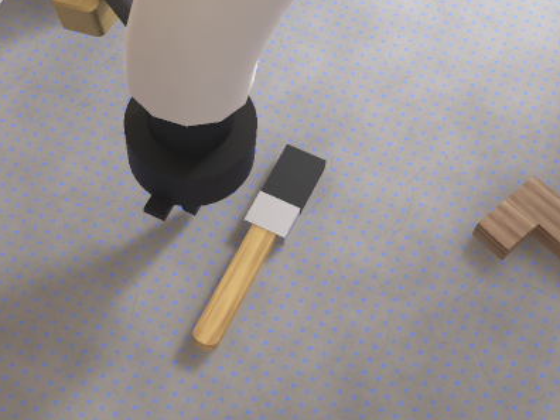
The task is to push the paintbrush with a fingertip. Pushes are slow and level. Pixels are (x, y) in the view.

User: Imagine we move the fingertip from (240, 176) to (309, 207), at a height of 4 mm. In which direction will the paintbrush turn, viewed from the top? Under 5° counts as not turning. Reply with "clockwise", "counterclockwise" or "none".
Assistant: clockwise
